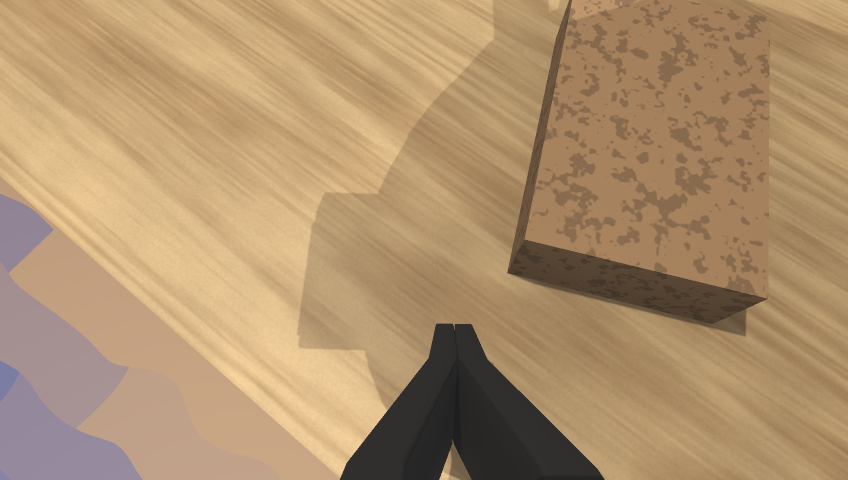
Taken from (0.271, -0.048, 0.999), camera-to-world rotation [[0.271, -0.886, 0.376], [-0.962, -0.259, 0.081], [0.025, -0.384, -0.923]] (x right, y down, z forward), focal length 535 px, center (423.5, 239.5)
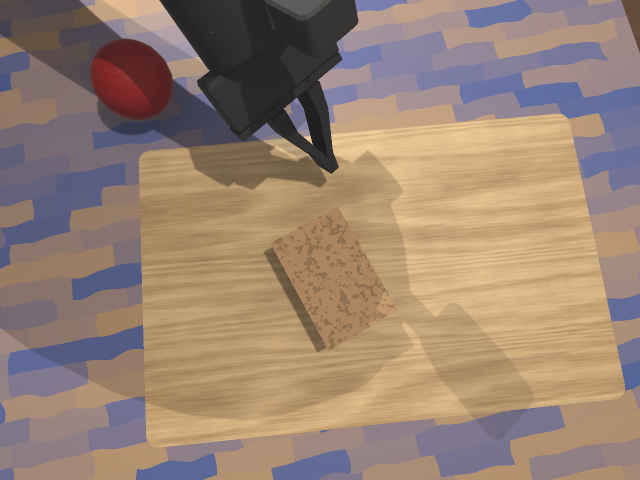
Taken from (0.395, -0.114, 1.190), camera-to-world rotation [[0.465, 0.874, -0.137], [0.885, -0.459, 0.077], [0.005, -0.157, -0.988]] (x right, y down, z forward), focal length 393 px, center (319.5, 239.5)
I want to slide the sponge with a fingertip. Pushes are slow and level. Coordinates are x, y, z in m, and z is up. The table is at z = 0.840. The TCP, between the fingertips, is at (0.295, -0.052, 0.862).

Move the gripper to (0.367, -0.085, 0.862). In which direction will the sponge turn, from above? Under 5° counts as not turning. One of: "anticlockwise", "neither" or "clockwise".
neither
